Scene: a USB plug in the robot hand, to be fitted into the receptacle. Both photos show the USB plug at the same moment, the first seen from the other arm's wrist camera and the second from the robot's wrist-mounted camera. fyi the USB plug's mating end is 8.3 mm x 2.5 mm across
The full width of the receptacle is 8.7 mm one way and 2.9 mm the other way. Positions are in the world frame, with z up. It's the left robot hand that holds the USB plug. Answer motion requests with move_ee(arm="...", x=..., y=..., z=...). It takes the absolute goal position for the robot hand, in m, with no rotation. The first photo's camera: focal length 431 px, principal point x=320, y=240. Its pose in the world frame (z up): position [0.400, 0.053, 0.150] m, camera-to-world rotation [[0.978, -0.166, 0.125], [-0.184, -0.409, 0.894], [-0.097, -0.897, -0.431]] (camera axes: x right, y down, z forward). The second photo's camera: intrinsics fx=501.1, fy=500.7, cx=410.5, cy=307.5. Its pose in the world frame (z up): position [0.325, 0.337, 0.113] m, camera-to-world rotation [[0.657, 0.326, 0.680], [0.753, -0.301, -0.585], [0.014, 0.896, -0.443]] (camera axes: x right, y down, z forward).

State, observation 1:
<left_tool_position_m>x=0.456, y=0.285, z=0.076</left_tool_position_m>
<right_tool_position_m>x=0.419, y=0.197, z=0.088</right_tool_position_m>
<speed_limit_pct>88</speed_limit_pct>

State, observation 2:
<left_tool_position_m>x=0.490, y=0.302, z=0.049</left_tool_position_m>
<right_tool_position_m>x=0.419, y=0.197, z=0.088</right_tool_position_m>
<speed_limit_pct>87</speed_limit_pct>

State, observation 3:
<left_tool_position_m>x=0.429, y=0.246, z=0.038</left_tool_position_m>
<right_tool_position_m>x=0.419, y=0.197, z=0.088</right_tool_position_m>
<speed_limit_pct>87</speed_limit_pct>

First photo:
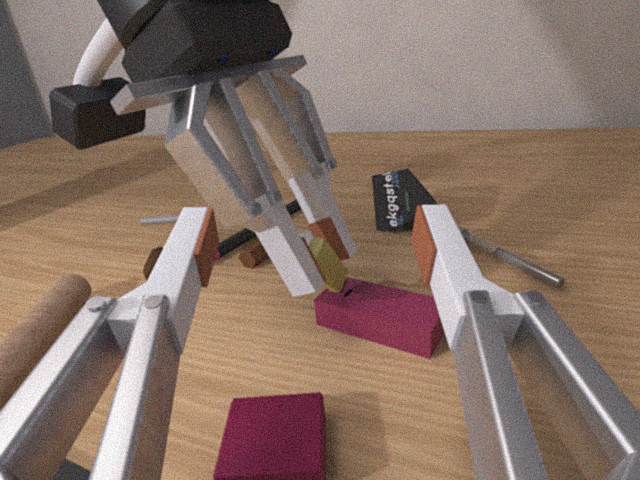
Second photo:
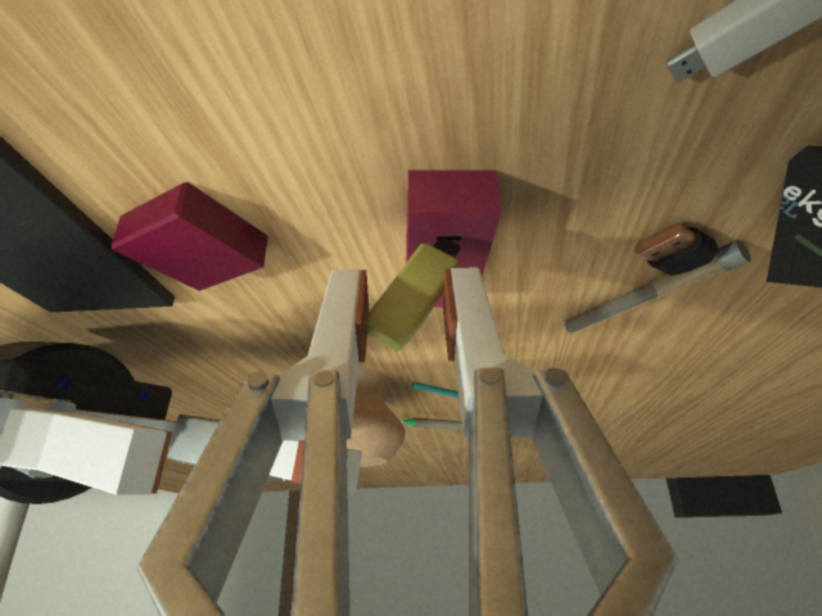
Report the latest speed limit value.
87%

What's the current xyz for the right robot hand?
x=0.419, y=0.197, z=0.088

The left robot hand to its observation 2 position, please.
move_ee(arm="left", x=0.490, y=0.302, z=0.049)
